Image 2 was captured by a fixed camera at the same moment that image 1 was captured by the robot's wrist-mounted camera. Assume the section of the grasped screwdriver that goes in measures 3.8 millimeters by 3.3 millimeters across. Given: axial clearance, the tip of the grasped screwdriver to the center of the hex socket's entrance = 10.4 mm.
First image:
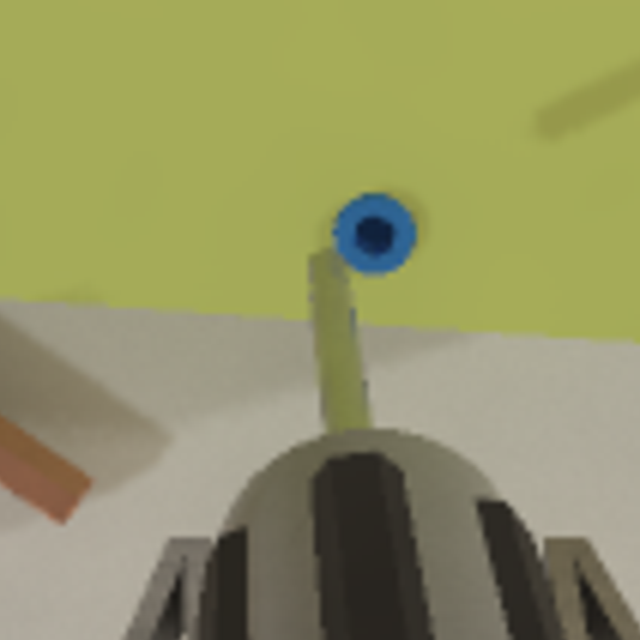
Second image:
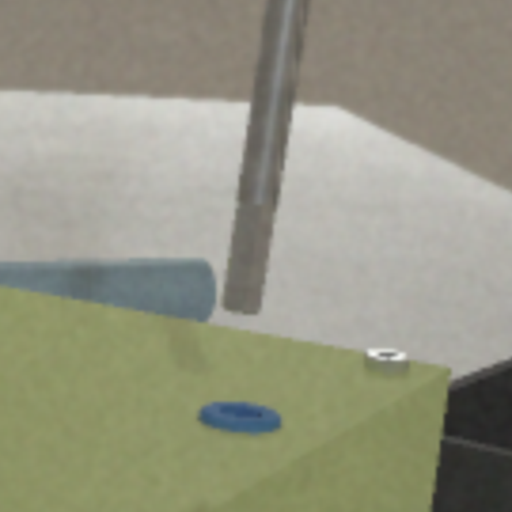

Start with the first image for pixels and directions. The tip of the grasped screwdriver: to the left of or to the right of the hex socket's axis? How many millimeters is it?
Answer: 3.6 mm left

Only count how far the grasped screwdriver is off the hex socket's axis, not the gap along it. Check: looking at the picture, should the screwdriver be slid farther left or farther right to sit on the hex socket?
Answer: Farther right

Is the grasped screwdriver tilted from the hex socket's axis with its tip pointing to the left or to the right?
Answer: Left

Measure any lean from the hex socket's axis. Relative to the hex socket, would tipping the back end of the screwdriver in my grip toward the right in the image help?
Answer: No

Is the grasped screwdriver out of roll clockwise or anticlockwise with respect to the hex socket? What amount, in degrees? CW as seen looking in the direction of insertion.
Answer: Unclear from this view: somewhere between 12 deg clockwise and 23 deg anticlockwise. I'd look again from closer, or from another side.

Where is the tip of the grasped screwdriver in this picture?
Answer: [326, 266]

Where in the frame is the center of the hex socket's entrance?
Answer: [374, 236]

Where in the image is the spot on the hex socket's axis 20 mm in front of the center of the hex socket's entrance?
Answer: [360, 294]

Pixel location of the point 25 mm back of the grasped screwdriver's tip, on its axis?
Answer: [337, 350]

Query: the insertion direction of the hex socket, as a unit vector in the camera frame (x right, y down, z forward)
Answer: [0.11, -0.36, 0.92]

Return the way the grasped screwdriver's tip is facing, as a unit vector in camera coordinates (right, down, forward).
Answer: [0.00, -0.37, 0.93]

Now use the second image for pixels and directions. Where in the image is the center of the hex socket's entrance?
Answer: [240, 411]

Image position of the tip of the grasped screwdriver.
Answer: [240, 311]

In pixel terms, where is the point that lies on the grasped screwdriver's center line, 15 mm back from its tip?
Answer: [265, 147]

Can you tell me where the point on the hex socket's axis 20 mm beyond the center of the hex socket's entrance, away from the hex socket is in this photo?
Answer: [263, 203]

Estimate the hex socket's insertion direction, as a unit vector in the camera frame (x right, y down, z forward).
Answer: [-0.06, 0.94, 0.33]

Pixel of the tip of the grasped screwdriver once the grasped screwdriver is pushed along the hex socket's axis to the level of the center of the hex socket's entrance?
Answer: [228, 420]

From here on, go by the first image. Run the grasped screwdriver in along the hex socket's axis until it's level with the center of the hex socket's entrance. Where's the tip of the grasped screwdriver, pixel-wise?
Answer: [335, 237]

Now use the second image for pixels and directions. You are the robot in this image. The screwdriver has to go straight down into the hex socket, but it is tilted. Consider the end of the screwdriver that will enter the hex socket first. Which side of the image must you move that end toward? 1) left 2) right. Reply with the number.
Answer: 2
